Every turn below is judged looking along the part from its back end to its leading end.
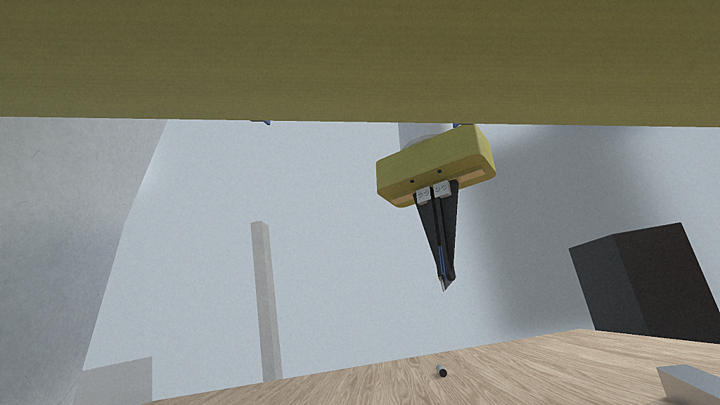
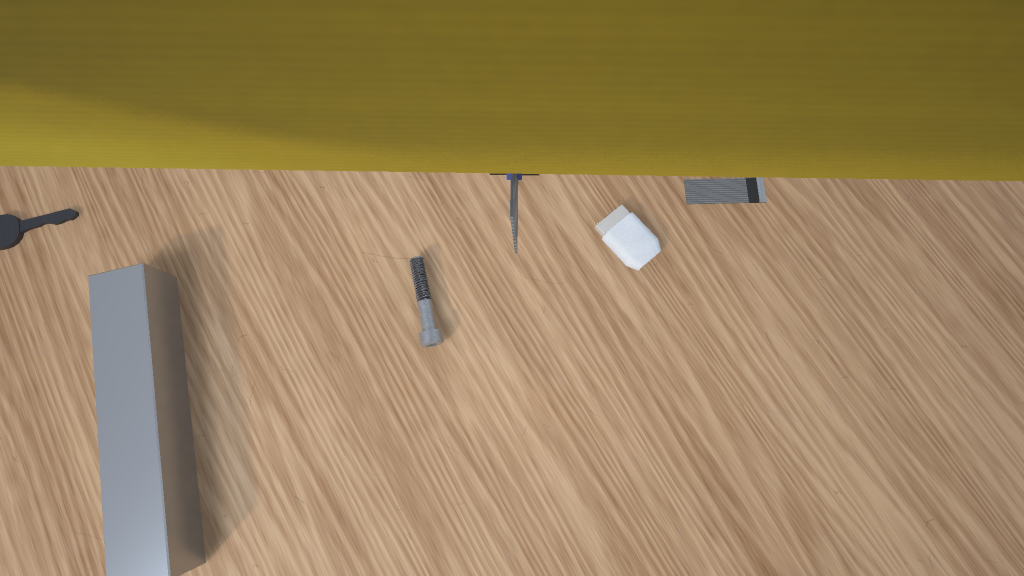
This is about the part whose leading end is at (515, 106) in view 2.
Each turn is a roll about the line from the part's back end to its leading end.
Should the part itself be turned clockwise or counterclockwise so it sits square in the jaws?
Clockwise
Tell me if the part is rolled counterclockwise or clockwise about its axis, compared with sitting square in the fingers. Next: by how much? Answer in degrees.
Counterclockwise, 5°
